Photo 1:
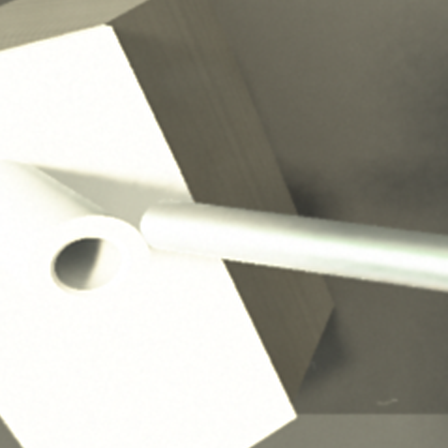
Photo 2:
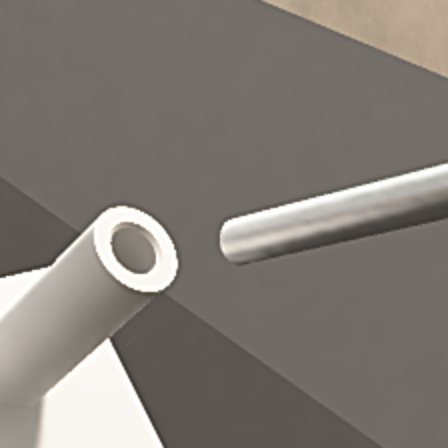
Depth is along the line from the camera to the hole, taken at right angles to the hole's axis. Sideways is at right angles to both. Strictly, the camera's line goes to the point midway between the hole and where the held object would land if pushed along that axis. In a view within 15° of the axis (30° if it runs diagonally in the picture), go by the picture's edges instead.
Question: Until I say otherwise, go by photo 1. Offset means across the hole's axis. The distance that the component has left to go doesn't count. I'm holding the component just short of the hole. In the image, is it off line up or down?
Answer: up
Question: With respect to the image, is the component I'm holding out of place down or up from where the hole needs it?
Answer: up
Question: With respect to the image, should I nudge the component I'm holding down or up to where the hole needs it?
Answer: down
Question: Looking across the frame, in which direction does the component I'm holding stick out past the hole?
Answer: To the right.
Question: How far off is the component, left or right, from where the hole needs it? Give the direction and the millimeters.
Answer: 6 mm right
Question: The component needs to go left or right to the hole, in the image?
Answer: Left
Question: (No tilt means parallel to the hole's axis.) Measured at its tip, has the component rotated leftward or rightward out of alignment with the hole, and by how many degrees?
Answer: Leftward, 20°
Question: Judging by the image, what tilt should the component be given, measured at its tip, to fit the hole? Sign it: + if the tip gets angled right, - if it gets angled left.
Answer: 20°
